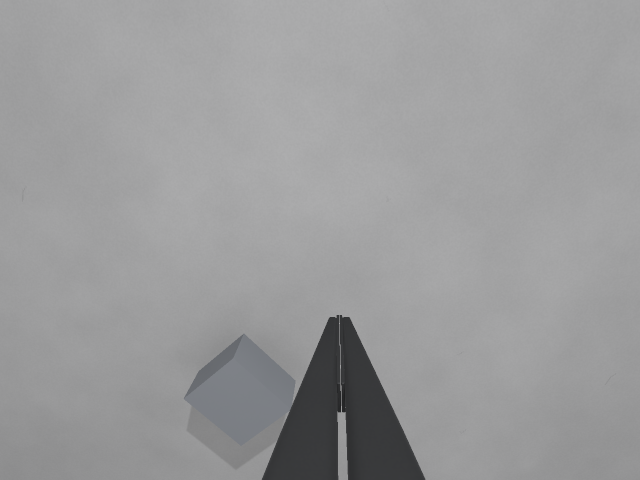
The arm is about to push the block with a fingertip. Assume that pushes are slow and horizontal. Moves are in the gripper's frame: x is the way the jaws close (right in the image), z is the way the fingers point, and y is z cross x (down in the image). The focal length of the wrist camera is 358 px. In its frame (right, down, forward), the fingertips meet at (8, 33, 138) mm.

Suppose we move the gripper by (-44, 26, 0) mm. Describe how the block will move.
It slides, and turns counterclockwise by about 25° (seen from above).

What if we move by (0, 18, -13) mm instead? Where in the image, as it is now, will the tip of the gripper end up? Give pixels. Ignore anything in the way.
(341, 389)
